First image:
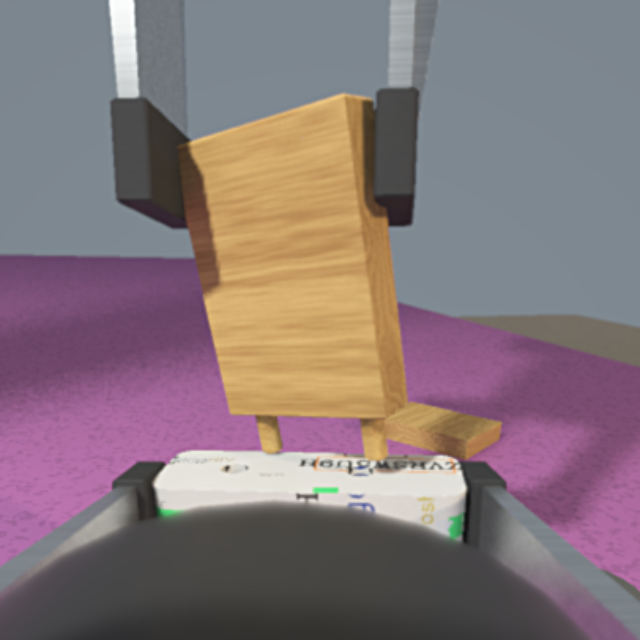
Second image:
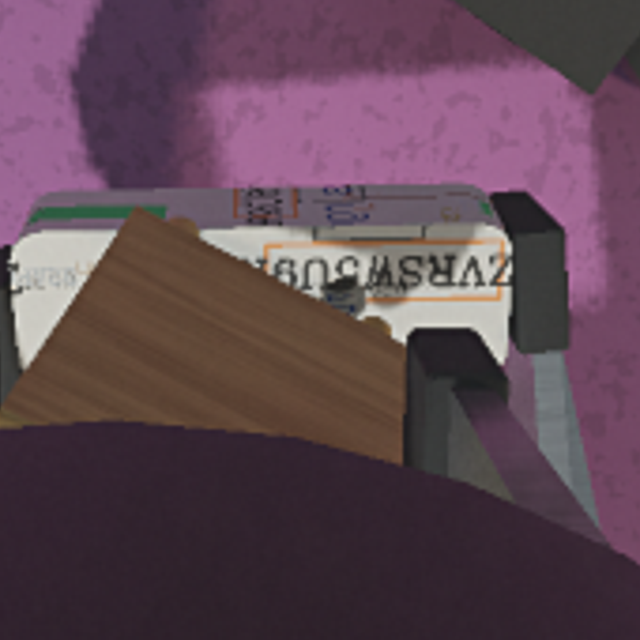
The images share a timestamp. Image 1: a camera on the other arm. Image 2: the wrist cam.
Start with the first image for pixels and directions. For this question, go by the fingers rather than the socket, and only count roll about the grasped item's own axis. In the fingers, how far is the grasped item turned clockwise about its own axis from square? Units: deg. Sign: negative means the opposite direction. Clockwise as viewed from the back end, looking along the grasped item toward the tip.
25.6
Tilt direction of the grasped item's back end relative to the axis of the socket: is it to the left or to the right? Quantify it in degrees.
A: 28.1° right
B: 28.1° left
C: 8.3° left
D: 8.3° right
C
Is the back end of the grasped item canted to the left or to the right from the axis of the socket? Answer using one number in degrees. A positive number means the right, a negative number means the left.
-8.3
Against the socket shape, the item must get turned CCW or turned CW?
CCW
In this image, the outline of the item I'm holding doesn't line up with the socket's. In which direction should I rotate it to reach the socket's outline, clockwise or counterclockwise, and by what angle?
Counterclockwise, 27.2°.
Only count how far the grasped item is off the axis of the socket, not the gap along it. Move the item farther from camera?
No
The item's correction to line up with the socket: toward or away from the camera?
Toward
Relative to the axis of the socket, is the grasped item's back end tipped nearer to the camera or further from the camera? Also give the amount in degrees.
further, 1.3°
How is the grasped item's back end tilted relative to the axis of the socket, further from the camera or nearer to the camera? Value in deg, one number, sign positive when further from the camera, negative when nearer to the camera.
1.3
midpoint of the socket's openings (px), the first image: (297, 469)
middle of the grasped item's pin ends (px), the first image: (322, 454)
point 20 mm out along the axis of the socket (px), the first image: (293, 376)
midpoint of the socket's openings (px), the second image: (237, 301)
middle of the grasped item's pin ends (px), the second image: (277, 282)
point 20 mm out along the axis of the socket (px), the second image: (236, 369)
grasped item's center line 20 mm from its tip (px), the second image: (254, 348)
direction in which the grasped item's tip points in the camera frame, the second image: [0.16, -0.41, 0.90]
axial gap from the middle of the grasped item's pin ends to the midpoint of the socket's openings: 2.2 mm
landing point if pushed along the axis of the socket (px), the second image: (277, 275)
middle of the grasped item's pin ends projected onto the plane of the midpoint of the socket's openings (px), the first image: (322, 463)
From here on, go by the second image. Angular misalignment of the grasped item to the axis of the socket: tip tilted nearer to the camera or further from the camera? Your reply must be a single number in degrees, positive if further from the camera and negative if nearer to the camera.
0.2
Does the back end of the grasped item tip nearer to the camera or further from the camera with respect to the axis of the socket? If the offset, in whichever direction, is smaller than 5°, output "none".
none
